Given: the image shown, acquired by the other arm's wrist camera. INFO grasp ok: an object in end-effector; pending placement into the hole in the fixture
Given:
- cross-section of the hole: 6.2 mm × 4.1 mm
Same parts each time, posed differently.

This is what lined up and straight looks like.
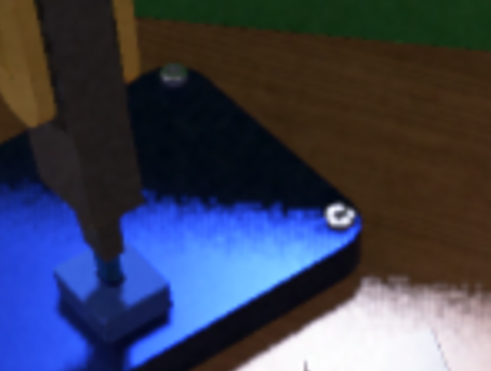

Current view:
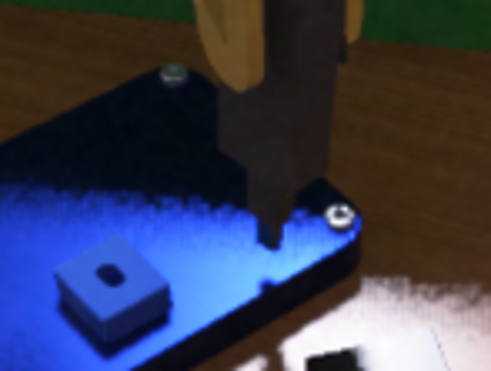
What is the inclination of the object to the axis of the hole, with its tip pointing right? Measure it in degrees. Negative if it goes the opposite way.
-6

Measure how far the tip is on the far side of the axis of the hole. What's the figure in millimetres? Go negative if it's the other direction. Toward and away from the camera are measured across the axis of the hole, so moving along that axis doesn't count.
2.7

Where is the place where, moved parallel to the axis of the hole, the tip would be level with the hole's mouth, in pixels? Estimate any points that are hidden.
(268, 244)

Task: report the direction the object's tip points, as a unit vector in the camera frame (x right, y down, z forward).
[-0.12, 0.59, 0.80]

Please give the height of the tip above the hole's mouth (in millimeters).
0.4

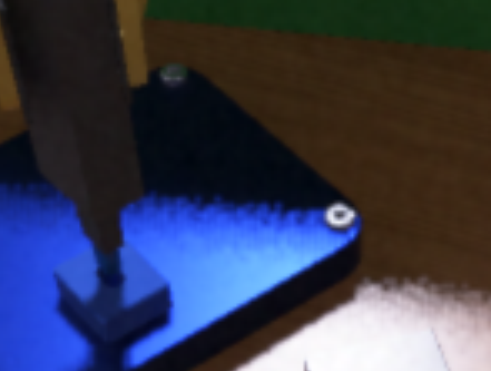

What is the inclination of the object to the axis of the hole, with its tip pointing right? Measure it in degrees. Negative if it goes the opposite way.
0

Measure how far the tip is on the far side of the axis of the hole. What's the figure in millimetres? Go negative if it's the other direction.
0.2

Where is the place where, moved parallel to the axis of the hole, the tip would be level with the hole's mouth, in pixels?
(111, 274)

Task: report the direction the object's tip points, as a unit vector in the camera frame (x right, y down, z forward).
[-0.02, 0.57, 0.82]

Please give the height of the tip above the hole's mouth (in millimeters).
2.3

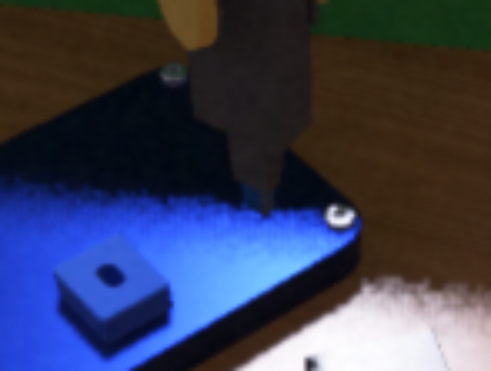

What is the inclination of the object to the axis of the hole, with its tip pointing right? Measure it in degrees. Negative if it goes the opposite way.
-1

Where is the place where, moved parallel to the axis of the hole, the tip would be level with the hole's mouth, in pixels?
(263, 255)

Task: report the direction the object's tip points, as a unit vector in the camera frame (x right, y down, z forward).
[-0.04, 0.55, 0.83]

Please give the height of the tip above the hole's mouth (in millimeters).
11.6

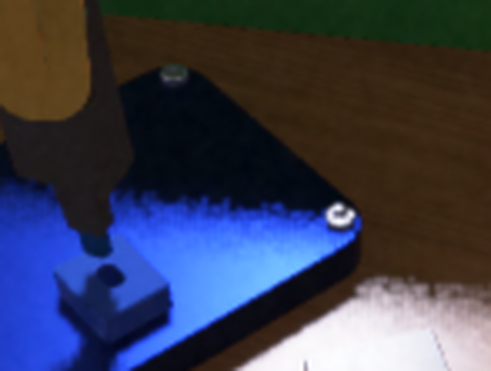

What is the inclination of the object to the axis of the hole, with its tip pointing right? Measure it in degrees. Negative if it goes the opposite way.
2

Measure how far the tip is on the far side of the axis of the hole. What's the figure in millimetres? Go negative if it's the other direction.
2.4

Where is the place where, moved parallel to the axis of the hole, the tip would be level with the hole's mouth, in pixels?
(101, 266)

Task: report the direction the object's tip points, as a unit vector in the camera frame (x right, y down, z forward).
[0.01, 0.56, 0.83]

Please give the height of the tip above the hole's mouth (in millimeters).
4.0

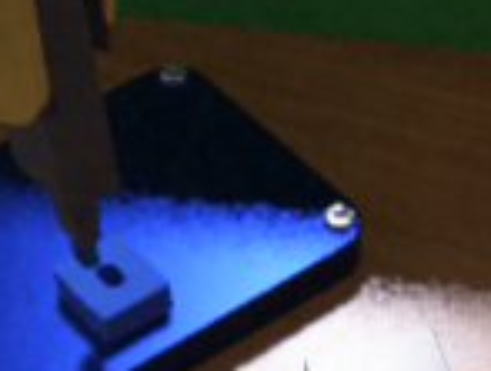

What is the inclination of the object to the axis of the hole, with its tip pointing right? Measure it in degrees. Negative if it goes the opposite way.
0

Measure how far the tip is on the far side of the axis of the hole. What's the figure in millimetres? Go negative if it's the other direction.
-3.0

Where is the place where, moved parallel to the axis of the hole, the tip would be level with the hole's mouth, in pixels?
(95, 291)

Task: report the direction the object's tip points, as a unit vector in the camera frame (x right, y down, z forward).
[-0.02, 0.56, 0.83]

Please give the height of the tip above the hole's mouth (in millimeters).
7.7

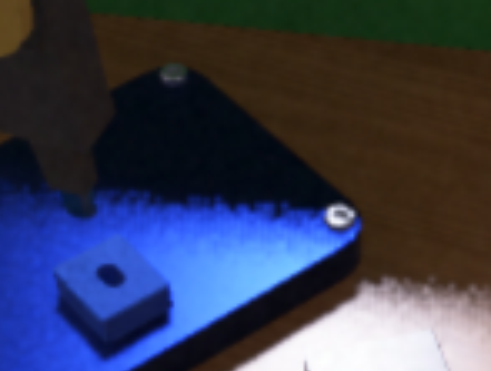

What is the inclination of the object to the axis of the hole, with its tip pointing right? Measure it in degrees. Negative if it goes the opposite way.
3

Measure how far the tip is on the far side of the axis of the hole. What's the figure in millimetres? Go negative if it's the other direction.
-1.0

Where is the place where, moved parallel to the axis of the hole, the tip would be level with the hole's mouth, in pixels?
(98, 282)

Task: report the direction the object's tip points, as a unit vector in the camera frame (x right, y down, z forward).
[0.04, 0.56, 0.83]

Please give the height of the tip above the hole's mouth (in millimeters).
16.4
